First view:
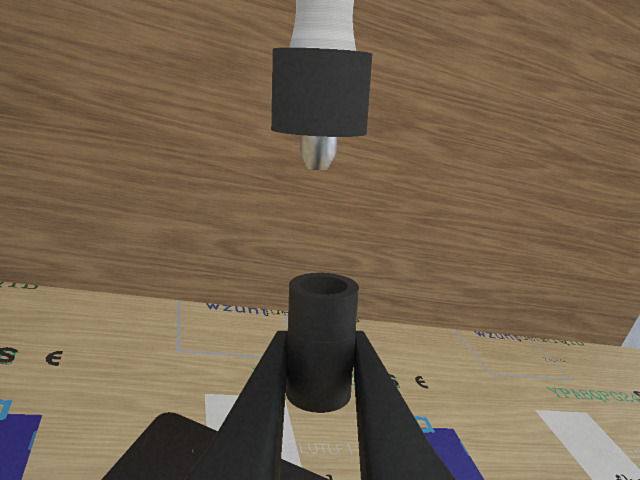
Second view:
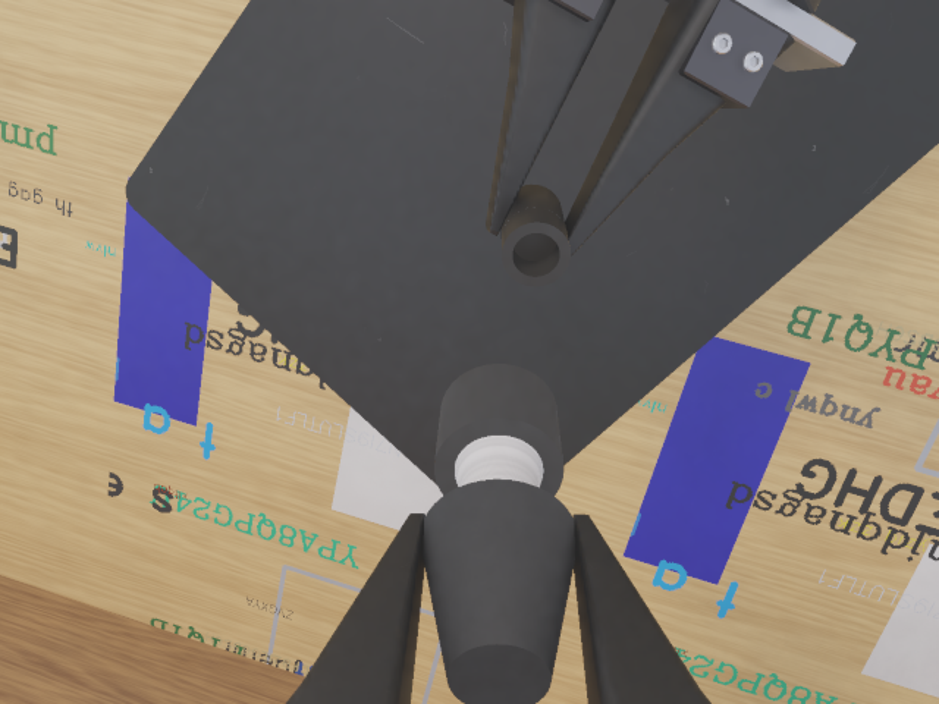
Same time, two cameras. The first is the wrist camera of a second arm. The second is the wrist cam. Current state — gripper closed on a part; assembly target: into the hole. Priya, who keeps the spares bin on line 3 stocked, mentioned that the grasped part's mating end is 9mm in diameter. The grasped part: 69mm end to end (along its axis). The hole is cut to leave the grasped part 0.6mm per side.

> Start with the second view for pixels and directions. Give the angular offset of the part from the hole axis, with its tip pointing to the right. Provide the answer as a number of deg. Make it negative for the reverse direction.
0
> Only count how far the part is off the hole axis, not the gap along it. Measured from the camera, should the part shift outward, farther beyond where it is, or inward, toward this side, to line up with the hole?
Inward
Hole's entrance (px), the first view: (324, 284)
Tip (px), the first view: (317, 168)
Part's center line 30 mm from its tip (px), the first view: (323, 36)
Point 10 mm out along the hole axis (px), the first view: (326, 240)
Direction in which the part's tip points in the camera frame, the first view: [-0.05, 0.96, 0.29]
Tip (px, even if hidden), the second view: (498, 389)
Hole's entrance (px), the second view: (536, 255)
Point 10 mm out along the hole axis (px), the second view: (538, 274)
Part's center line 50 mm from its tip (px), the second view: (498, 570)
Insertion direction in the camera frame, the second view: [0.03, -0.49, 0.87]
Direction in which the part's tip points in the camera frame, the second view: [0.03, -0.49, 0.87]
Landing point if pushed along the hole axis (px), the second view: (498, 339)
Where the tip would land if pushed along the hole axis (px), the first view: (313, 252)
